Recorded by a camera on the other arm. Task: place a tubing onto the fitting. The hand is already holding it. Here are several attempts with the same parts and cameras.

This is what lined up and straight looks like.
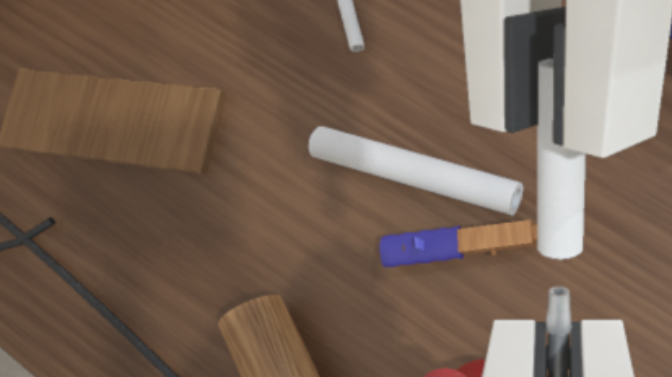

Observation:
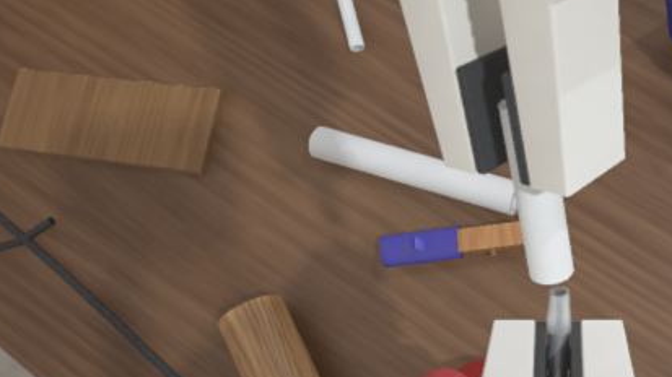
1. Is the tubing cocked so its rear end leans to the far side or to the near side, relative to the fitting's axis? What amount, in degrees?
near side, 4.8°
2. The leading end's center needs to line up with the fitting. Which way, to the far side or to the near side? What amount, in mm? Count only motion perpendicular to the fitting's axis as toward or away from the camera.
near side, 1.0 mm
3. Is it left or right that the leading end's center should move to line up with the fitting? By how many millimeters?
right, 1.2 mm
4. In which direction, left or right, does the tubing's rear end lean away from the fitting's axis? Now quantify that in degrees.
left, 8.7°

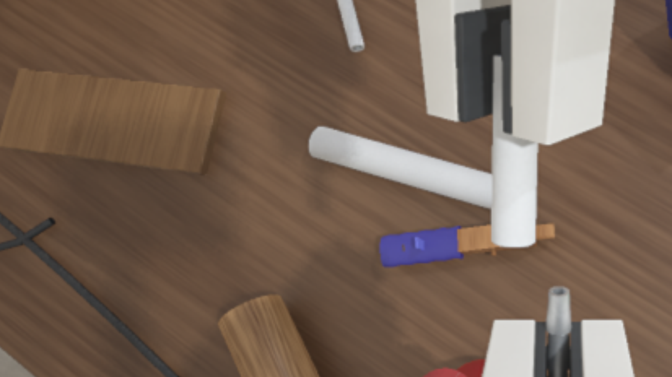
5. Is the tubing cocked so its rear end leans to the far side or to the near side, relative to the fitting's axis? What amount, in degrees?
far side, 11.2°
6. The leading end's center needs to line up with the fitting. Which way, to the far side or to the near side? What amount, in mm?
near side, 3.6 mm
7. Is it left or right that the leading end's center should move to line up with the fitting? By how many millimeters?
right, 7.5 mm
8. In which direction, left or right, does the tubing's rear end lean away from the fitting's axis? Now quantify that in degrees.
right, 1.2°
